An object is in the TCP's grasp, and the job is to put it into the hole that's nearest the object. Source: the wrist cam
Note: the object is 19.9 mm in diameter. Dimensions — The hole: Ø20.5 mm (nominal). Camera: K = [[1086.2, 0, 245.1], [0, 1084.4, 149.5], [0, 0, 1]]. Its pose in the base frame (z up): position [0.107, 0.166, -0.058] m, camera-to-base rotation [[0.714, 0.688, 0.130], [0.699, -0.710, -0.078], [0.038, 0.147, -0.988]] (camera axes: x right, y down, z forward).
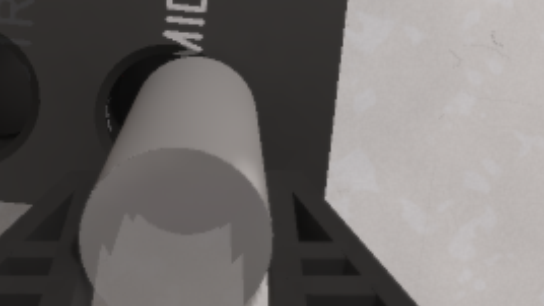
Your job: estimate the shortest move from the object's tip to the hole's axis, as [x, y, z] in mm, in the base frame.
[-3.2, -3.4, 0.0]
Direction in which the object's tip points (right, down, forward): [-0.02, -0.22, 0.97]
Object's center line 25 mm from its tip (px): (190, 150)
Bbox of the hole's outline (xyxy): [104, 54, 229, 177]

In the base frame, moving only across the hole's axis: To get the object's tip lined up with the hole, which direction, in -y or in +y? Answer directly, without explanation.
-y
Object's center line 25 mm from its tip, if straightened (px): (194, 136)
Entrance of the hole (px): (167, 116)

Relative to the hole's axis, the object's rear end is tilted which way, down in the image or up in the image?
Down

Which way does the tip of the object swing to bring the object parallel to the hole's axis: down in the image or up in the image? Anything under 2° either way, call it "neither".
Down
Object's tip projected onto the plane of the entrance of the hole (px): (195, 115)

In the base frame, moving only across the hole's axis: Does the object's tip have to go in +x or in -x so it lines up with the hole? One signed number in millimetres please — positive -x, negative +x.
3.2

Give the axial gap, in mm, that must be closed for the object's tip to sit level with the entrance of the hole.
Can't tell exactly when looking along the axis: roughly 0 to 7 mm. A side view would help.

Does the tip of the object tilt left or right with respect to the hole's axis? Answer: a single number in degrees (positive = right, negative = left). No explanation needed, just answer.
1
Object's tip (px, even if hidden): (195, 116)
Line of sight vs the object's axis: 11°
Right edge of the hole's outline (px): (229, 116)
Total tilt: 5°
